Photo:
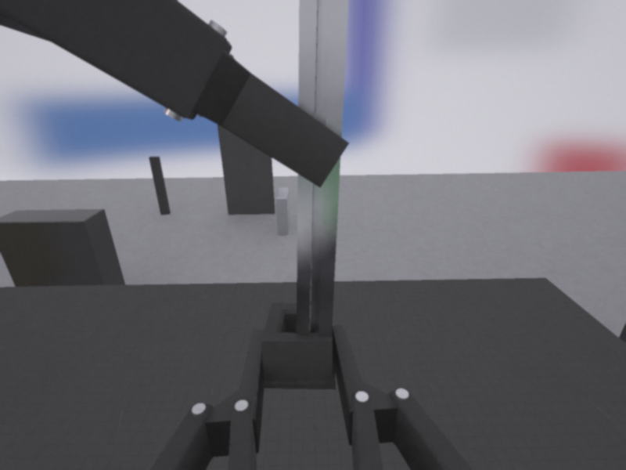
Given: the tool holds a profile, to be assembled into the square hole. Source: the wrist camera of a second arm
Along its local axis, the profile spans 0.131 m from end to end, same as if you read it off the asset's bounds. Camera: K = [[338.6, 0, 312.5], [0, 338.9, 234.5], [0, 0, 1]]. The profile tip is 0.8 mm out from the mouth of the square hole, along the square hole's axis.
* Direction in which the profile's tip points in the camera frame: [-0.02, 0.94, 0.33]
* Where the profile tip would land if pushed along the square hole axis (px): x=315, y=327
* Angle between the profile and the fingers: 58°
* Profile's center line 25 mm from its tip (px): x=316, y=274
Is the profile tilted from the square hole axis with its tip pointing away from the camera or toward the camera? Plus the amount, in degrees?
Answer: 1° toward
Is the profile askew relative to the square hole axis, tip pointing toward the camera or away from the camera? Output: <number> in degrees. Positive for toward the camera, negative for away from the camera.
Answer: 1
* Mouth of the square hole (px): x=299, y=320
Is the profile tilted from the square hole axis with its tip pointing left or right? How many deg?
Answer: 2° left
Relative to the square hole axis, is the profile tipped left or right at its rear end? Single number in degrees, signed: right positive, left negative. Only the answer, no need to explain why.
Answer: 2
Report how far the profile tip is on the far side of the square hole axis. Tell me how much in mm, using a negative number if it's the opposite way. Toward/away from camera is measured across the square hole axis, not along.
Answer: -5
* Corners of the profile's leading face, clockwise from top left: x=300, y=315, x=332, y=317, x=331, y=337, x=296, y=334
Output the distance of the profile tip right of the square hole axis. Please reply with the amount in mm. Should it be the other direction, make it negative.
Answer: 7
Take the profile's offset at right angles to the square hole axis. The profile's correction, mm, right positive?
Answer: -7 mm
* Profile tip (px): x=315, y=325
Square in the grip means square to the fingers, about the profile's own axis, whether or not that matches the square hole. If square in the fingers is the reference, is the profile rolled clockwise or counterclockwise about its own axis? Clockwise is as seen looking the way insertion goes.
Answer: Clockwise
